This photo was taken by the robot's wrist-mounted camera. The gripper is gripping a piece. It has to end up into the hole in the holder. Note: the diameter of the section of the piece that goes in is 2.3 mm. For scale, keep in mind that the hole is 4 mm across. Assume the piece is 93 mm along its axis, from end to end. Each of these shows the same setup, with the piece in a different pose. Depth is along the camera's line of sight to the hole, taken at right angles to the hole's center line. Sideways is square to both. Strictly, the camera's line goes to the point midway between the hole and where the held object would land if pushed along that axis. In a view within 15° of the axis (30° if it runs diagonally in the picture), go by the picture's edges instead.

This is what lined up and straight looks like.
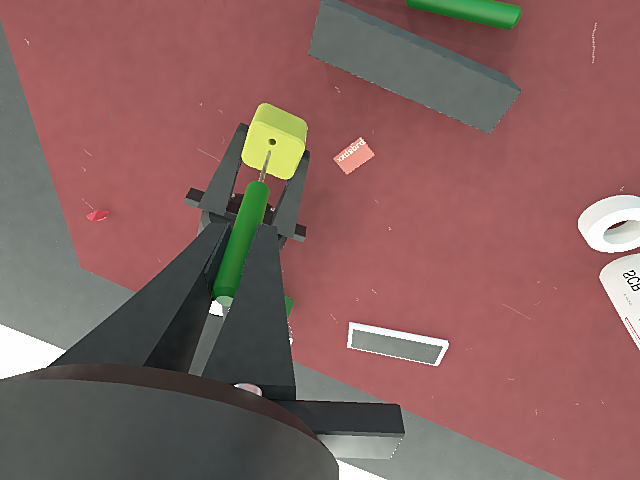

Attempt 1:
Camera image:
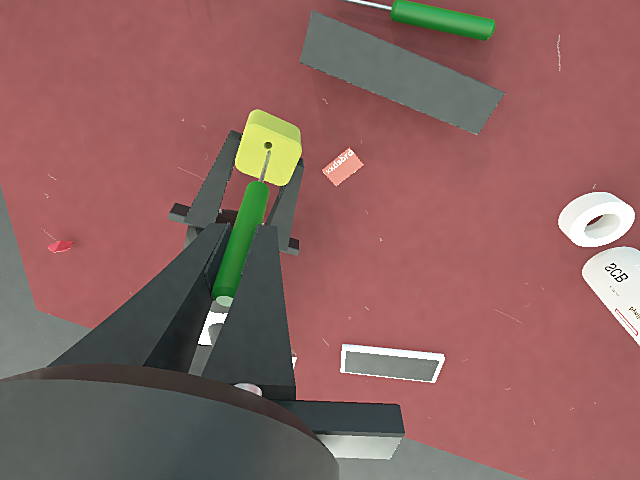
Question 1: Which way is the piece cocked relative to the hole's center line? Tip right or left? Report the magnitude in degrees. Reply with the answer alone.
Right, 5°
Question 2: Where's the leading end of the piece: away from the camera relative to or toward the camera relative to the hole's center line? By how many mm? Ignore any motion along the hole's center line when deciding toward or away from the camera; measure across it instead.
Away, 1.5 mm
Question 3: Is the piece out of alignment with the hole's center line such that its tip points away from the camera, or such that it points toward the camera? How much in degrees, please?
Toward, 7°
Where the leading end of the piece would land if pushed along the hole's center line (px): (270, 148)

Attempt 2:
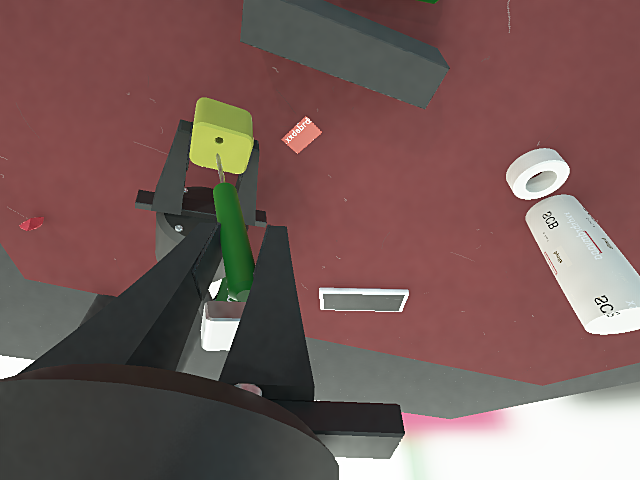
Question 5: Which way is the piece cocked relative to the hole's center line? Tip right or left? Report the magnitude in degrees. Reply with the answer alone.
Left, 7°
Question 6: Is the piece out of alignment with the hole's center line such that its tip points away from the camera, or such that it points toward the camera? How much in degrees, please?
Away, 11°
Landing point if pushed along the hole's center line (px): (217, 140)

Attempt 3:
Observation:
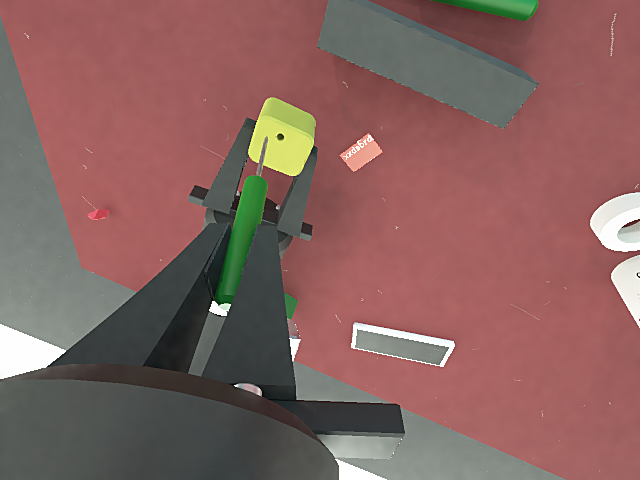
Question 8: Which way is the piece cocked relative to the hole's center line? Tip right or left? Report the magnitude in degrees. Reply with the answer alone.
Left, 3°
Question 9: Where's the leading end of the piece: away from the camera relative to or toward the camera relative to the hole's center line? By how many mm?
Toward, 1.6 mm
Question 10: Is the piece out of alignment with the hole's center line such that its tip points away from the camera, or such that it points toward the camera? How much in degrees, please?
Toward, 7°
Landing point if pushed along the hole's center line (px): (268, 129)
